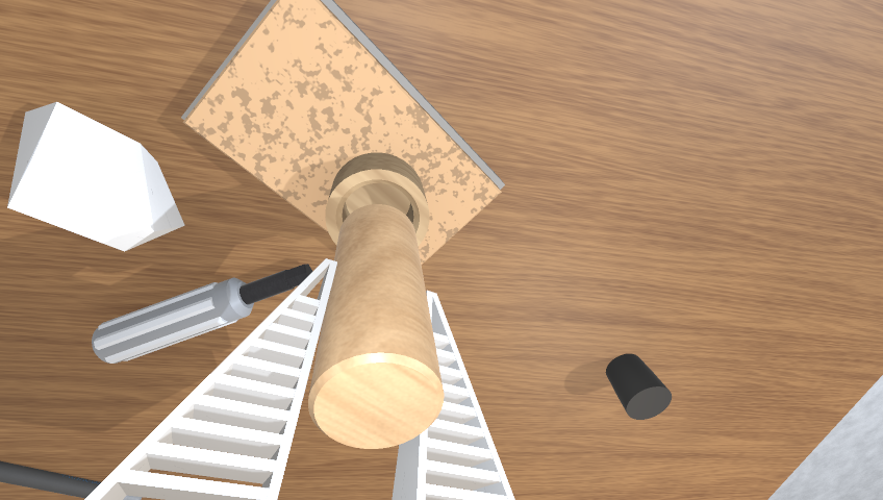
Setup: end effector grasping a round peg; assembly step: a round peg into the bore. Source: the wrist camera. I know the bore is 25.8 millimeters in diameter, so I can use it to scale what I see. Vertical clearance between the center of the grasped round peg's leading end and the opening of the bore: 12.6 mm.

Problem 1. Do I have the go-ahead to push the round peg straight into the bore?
Not yet. Shift the round peg 1.2 mm closer to the camera. Then slide it straight in.
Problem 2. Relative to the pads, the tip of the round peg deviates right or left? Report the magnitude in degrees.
0 degrees
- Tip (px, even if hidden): (378, 237)
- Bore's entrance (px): (378, 219)
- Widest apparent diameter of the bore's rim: 72 px
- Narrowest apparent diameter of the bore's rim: 65 px
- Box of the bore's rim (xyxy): [341, 185, 413, 250]
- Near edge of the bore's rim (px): (378, 185)
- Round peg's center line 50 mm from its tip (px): (377, 336)
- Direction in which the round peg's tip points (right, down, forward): [-0.13, -0.48, 0.87]
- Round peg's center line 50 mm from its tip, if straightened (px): (377, 336)
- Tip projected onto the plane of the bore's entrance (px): (378, 222)
